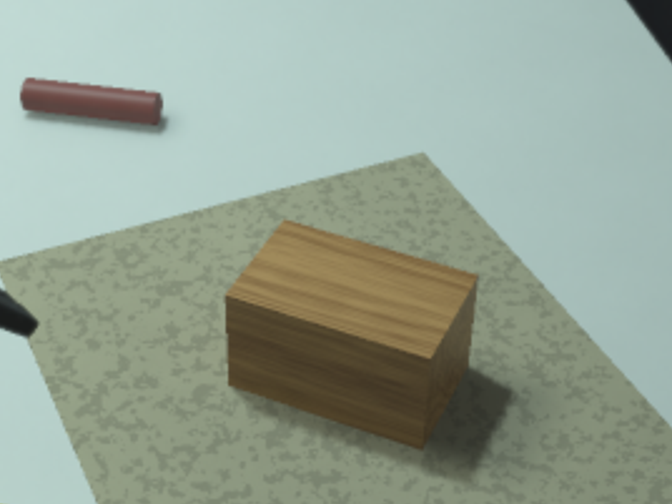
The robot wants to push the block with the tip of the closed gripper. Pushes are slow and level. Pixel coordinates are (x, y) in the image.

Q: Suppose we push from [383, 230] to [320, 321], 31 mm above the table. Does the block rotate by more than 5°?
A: Yes.
